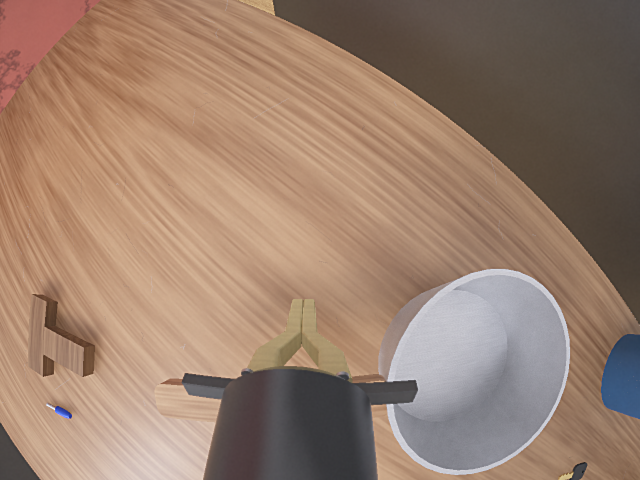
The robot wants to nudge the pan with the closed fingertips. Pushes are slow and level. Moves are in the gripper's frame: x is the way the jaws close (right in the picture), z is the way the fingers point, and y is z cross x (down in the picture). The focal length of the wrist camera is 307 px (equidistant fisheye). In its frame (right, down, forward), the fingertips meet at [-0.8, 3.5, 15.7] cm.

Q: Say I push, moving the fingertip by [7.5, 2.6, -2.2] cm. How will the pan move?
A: It slides along with almost no turn.
